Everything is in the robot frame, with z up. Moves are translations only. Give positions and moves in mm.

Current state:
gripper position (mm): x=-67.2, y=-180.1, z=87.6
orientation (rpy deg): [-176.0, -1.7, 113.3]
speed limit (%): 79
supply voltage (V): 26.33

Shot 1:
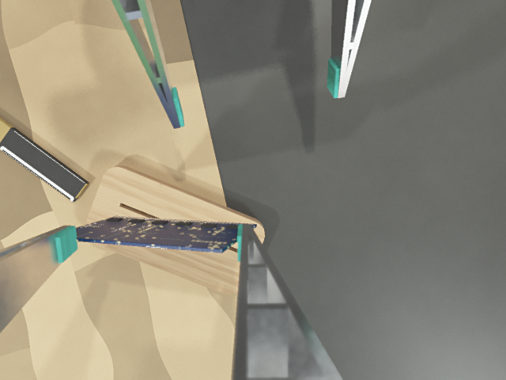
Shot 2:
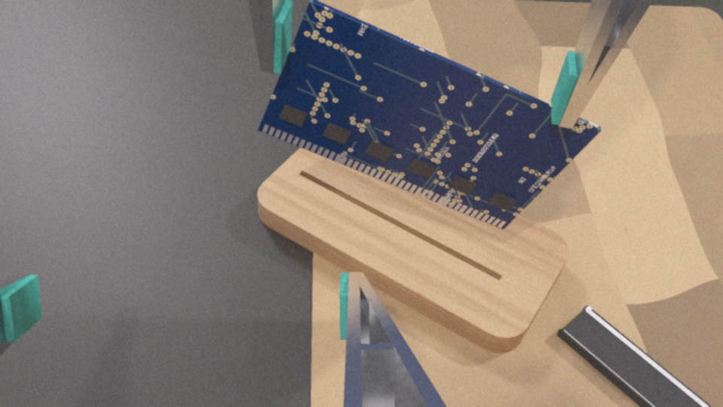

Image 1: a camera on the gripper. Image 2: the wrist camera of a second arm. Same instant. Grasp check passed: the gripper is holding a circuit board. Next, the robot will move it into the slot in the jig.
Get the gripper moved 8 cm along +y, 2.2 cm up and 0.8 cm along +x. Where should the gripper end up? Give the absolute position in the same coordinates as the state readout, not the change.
x=-59.2, y=-100.1, z=109.6
